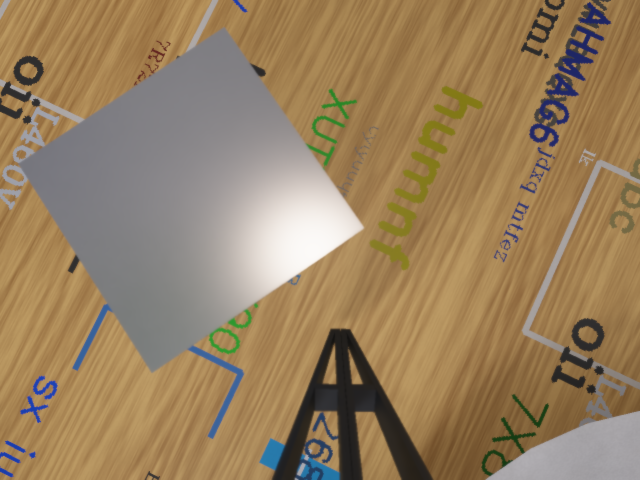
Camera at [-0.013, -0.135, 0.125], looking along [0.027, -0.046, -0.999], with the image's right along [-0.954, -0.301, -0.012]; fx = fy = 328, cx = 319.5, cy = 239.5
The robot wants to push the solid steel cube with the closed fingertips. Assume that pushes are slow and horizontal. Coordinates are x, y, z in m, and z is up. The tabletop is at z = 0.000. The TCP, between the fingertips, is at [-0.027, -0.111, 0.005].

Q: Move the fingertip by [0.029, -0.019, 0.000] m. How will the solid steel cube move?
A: It slides along with almost no turn.

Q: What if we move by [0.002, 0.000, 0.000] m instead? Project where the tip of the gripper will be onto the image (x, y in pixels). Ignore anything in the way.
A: [333, 331]
